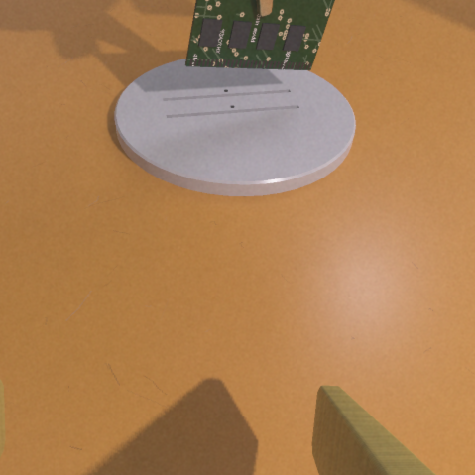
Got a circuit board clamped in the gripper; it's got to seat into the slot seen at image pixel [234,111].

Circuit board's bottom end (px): x=251, y=68
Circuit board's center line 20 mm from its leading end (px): x=262, y=24
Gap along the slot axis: 22 mm
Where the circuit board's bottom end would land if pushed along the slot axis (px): x=248, y=109
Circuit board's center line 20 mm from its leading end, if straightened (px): x=254, y=24
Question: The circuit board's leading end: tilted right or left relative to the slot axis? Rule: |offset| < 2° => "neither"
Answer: Left
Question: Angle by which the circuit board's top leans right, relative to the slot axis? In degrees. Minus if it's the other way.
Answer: 10
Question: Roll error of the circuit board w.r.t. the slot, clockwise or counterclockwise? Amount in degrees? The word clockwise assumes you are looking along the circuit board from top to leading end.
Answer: Counterclockwise, 11°
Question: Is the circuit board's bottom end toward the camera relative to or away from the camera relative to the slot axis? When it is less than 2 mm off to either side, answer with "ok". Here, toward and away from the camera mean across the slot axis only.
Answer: Away
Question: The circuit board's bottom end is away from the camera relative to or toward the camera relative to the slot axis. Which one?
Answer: Away
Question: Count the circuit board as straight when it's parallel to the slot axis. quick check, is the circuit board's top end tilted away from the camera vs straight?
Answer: yes
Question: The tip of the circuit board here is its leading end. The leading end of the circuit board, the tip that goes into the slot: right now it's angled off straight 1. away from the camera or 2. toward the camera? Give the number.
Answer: 2
